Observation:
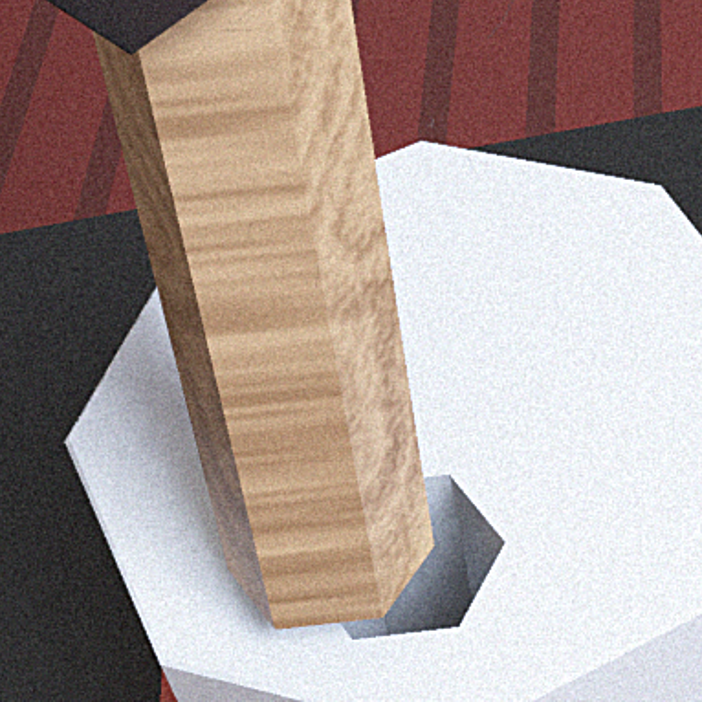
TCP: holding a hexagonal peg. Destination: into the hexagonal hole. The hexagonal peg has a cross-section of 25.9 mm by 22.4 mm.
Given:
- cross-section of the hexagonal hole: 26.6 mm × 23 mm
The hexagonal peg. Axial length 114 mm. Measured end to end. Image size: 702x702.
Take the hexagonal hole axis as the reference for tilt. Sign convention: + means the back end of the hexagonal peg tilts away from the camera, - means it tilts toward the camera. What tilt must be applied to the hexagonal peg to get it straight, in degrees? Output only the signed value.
-13
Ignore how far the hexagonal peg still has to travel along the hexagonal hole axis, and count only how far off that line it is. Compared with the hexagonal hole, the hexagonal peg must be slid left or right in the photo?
Right
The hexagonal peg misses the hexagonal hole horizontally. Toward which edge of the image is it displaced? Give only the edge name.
left
